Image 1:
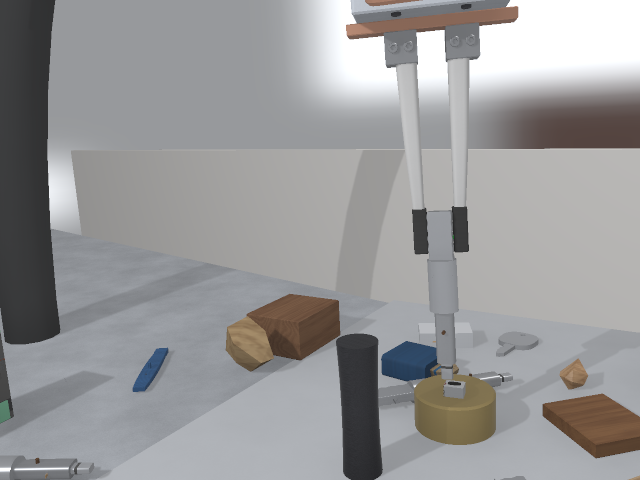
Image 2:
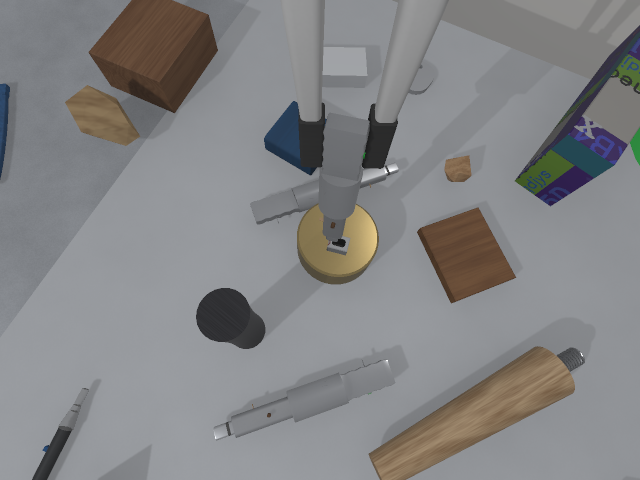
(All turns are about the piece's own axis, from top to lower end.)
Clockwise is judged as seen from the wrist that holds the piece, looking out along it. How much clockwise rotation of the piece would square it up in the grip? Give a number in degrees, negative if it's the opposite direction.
-12

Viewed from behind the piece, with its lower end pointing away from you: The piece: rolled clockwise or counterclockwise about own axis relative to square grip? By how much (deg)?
Clockwise, 12°

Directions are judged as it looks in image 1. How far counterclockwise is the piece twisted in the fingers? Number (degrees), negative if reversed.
-12

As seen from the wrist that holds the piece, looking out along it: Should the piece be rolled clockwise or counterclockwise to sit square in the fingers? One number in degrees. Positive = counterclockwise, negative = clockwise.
12
